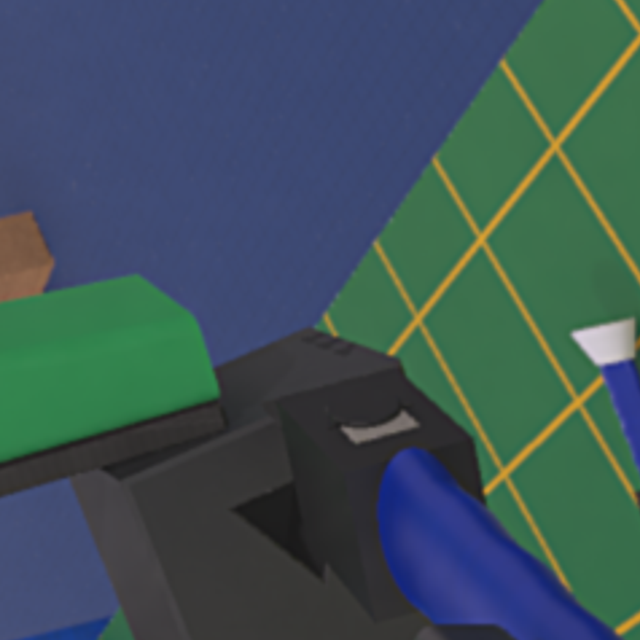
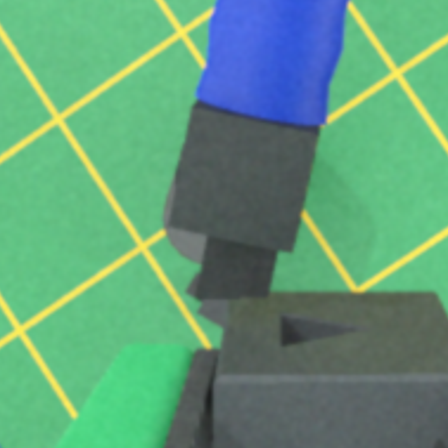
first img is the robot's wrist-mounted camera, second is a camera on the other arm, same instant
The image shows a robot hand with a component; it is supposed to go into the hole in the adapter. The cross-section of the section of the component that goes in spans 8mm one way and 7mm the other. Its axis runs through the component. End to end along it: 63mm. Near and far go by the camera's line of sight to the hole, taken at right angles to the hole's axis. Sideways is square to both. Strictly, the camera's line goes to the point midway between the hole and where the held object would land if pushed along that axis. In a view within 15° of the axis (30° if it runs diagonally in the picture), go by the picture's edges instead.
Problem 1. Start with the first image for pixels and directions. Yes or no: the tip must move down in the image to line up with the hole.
yes
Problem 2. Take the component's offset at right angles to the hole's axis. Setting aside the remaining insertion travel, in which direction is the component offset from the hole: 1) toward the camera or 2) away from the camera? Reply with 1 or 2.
1
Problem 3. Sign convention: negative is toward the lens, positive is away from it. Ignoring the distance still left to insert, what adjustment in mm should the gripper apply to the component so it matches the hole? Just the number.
5
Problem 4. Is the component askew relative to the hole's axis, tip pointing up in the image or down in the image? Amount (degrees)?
up, 13.1 degrees
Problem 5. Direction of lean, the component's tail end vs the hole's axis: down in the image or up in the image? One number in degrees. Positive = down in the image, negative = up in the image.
13.1
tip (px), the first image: (312, 414)
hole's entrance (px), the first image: (300, 517)
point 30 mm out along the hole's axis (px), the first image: (517, 639)
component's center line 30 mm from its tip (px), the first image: (501, 612)
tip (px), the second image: (223, 288)
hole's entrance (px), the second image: (310, 328)
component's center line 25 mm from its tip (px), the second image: (272, 53)
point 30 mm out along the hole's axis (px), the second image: (316, 27)
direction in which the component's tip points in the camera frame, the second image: [-0.21, 0.97, 0.15]
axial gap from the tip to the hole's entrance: 3 mm
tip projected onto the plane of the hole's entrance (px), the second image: (223, 319)
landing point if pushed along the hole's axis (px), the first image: (293, 405)
